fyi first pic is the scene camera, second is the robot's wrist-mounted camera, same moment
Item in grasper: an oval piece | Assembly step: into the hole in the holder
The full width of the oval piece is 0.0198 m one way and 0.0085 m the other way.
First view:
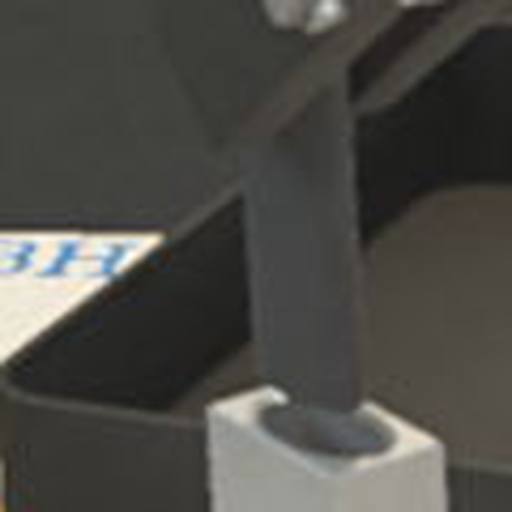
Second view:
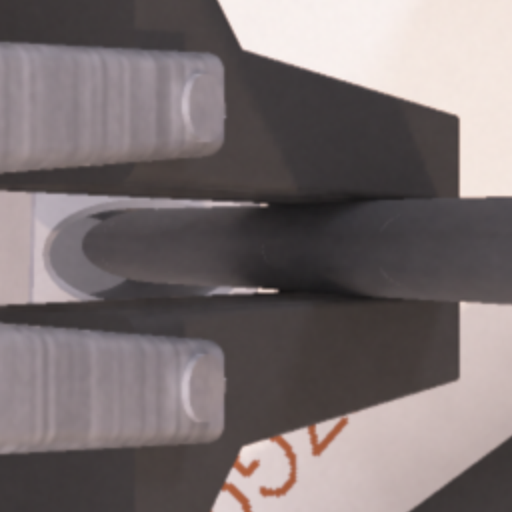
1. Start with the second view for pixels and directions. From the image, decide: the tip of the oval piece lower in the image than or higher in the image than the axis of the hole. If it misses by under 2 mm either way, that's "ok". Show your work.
Tip at [165, 245], hole at [149, 256]
Gap along the axis ≈ 4.4 mm
Pushed straight in, it lands at [152, 245]
Its miss has a component of 10.6 px up in the image
Scale that way ≈ 8.6 px/mm
Offset = 10.6 / 8.6 = 1.2 mm
Answer: ok
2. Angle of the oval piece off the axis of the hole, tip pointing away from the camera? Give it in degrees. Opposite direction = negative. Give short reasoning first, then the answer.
If it were straight, the oval piece would be seen about 19° from end-on
It's seen about 20° from end-on
Its back end leans 20 - 19 = 1° farther from the camera, so its tip points closer to the camera
Answer: -1
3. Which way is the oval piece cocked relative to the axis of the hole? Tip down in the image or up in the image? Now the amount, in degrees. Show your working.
Tip at [165, 245]
50 mm back along its center line: [364, 248]
If it were straight, that would be at [350, 244]
The difference has a component of 3.2 px down in the image
At about 11.12 px/mm, that's 3.2 / 11.12 = 0.3 mm
Its back end leans asin(0.3 / 50) = 0° that way
Answer: 0°
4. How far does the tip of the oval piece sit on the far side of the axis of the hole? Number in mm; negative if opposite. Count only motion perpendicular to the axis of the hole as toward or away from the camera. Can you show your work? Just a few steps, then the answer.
The second view: tip at [165, 245], hole at [149, 256]
The first view: tip at [311, 391], hole at [323, 423]
Let g be the gap along the axis, d the offset away from the second view's camera, and s the offset downward in the second view
s ≈ -1.2 mm
In the second view it looks 1.7 mm out along the axis: 0.32 g + 0.95 d + 0.01 s = 1.7
In the first view it looks 3.9 mm out along the axis: 0.92 g + 0.33 d + 0.22 s = 3.9
Solving: g = 4.4 mm, d = 0.3 mm
Answer: 0.3
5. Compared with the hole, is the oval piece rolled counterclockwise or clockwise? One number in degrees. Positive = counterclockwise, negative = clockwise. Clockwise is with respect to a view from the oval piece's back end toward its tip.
1
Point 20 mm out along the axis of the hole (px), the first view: [315, 267]
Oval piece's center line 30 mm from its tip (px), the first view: [296, 152]
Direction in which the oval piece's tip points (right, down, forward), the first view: [0.06, 0.95, 0.30]
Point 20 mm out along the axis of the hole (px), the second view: [210, 257]
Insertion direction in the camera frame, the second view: [-0.53, 0.00, 0.85]
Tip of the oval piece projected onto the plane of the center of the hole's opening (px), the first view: [313, 425]
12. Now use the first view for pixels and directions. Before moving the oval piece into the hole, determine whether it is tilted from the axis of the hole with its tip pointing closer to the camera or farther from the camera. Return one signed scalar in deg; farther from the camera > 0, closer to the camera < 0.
-1
